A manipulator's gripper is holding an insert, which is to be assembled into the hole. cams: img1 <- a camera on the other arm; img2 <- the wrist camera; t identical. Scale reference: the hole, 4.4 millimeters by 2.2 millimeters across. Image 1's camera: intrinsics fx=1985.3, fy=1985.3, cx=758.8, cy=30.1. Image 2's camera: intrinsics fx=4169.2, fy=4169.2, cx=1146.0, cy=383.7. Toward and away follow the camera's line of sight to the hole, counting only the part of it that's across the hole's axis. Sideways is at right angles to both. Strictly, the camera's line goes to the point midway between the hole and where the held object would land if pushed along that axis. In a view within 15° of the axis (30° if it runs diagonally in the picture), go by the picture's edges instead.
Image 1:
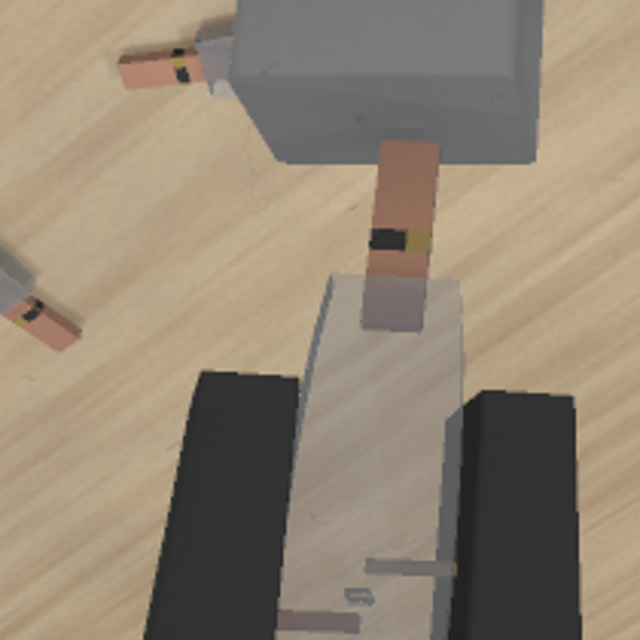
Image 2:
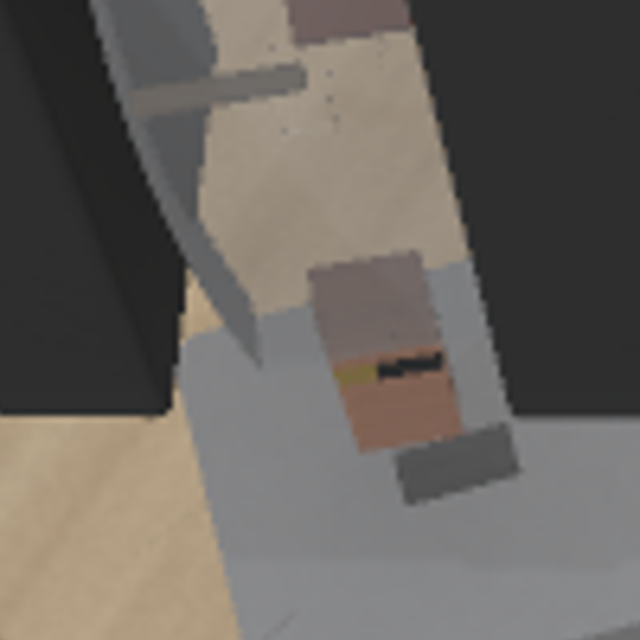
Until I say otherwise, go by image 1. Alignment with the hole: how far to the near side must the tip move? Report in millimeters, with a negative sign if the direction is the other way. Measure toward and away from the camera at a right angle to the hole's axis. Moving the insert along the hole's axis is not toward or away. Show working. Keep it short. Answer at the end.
Image 1: tip at [411, 145], hole at [389, 122]
Image 2: tip at [408, 424], hole at [456, 464]
Let g be the gap along the axis, d the offset away from image 1's camera, and s the offset to the right in image 1
s ≈ 1.5 mm
In image 1 it looks 1.5 mm out along the axis: 0.93 g + 0.37 d = 1.5
In image 2 it looks 1.9 mm out along the axis: 0.4 g + 0.89 d + 0.23 s = 1.9
Solving: g = 1.1 mm, d = 1.2 mm
=> 1.2
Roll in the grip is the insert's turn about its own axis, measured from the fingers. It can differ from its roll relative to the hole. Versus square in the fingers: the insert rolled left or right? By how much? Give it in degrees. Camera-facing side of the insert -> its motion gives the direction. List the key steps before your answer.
Across its tip, its midline runs from [382, 144] to [440, 147]
Square in the fingers, that would run from [382, 141] to [439, 149]
So it's rolled about 12° left
=> 12° left
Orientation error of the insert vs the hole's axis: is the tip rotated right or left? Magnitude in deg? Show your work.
Tip at [411, 145]
30 mm back along its center line: [361, 607]
If it were straight, that would be at [375, 608]
The difference has a component of 14.1 px left
At about 16.81 px/mm, that's 14.1 / 16.81 = 0.8 mm
Its tail end leans asin(0.8 / 30) = 2° that way, so its tip points right
=> 2° right
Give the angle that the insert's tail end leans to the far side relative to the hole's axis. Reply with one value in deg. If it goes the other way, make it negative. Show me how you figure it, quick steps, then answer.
If it were straight, the insert would be seen about 69° from end-on
It's seen about 69° from end-on
Its tail end leans 69 - 69 = 0°
=> 0
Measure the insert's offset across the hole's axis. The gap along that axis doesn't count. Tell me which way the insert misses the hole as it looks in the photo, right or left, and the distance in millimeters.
Right, 1.5 millimeters
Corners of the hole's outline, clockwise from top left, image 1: [353, 115], [419, 115], [425, 128], [359, 128]
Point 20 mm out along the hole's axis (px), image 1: [364, 421]
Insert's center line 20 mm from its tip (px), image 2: [337, 184]
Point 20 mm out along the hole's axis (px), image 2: [374, 228]
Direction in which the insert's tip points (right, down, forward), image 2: [-0.05, 0.40, 0.92]
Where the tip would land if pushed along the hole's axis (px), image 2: [413, 435]
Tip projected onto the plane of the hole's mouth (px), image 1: [412, 130]
